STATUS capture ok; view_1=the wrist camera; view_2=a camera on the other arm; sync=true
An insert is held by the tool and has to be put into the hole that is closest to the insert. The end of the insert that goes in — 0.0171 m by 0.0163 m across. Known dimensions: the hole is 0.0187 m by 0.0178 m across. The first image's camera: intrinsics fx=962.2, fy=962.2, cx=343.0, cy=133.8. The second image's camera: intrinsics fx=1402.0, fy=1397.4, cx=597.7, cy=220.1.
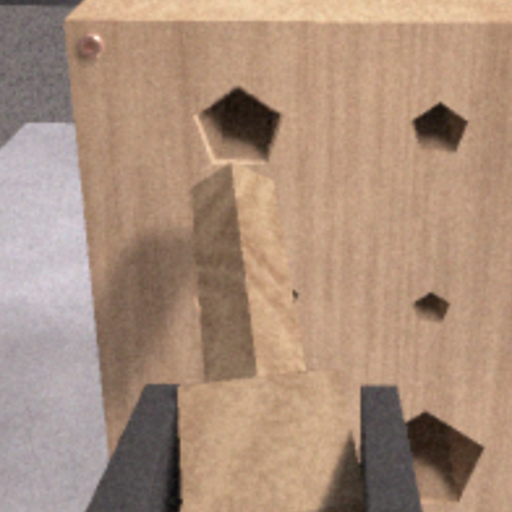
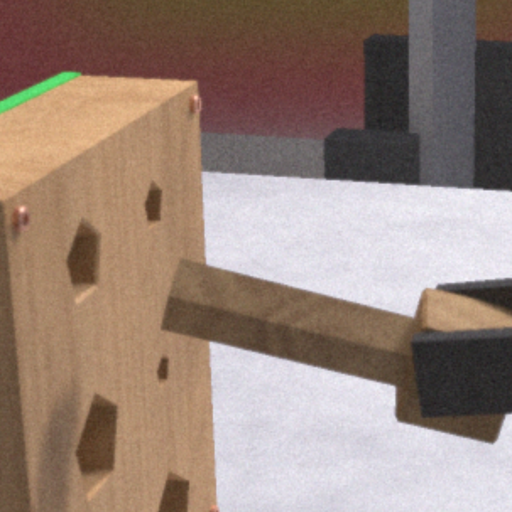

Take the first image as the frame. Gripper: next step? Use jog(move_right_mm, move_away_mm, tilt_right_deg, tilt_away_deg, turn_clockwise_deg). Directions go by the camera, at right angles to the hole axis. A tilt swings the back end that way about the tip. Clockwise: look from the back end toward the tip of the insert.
jog(-2.2, -6.7, -13, -13, 0)
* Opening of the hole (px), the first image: x=238, y=129
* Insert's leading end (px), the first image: x=232, y=194
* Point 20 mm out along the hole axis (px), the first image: x=229, y=164
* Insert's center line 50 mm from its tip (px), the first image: x=256, y=387
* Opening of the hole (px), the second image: x=85, y=260
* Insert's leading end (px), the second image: x=171, y=292
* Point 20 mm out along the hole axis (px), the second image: x=170, y=264
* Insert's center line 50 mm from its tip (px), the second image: x=381, y=344
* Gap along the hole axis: 19.7 mm
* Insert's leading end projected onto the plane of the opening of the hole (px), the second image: x=87, y=288
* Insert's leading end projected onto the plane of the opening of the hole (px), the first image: x=241, y=157
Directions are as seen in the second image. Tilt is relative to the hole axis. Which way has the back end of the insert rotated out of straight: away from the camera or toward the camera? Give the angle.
Away from the camera, 15.0°
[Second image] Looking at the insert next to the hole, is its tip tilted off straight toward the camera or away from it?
Its tip is tilted off toward the camera.
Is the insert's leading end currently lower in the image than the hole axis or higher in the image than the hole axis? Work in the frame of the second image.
Lower
